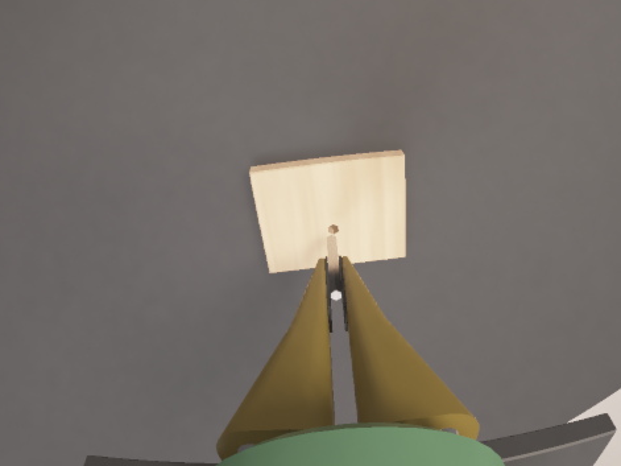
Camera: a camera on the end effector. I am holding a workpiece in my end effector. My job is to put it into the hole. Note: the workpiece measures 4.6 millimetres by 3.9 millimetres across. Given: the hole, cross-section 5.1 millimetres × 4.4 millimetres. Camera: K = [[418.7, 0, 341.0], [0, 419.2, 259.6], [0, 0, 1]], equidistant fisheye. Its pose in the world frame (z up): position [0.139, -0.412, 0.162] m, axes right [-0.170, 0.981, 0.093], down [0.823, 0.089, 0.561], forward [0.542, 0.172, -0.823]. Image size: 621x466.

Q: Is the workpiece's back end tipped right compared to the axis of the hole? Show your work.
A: Leading end at (331, 239)
30 mm back along its center line: (334, 280)
If it were straight, that would be at (337, 283)
The difference has a component of 2.5 px left
At about 2.87 px/mm, that's 2.5 / 2.87 = 0.9 mm
Its back end leans asin(0.9 / 30) = 2° that way, so its leading end points right
Answer: No

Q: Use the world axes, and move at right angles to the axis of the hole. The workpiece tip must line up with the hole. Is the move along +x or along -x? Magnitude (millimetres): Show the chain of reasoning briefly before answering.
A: Move right ≈ 1.3 mm, along [-0.28, 0.96, 0.00]
Move to the far side ≈ 0.9 mm, along [0.96, 0.28, 0.00]
x: 1.3 × -0.28 + 0.9 × 0.96 = 0.5 mm
Answer: +x, 0.5 mm

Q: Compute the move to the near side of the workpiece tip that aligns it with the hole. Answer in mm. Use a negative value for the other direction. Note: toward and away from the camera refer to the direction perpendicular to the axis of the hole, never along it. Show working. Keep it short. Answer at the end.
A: Leading end at (331, 239), hole at (333, 229)
Gap along the axis ≈ 8.9 mm
Pushed straight in, it lands at (330, 228)
Its miss has a component of 1.9 px to the near side
Scale that way ≈ 2.02 px/mm
Offset = 1.9 / 2.02 = 0.9 mm
Answer: -0.9

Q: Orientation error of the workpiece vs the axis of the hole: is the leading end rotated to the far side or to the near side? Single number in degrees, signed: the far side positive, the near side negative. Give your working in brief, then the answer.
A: If it were straight, the workpiece would be seen about 32° from end-on
It's seen about 28° from end-on
Its back end leans 32 - 28 = 4° to the near side, so its leading end points to the far side
Answer: 4

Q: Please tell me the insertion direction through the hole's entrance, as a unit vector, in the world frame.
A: [0.00, 0.00, -1.00]

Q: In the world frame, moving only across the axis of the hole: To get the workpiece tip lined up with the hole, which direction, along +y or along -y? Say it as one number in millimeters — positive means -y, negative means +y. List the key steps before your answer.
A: Move right ≈ 1.3 mm, along [-0.28, 0.96, 0.00]
Move to the far side ≈ 0.9 mm, along [0.96, 0.28, 0.00]
y: 1.3 × 0.96 + 0.9 × 0.28 = 1.5 mm
Answer: -1.5

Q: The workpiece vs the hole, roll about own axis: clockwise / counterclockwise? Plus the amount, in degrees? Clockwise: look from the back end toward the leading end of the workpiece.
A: Can't tell exactly from this view: probably between 28° clockwise and 6° counterclockwise. A closer look or another angle would help.

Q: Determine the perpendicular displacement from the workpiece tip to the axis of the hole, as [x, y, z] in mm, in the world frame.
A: [0.5, 1.5, 0.0]

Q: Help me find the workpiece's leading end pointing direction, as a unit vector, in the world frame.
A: [0.05, 0.04, -1.00]
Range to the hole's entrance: 17.9 cm
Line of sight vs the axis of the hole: 30°
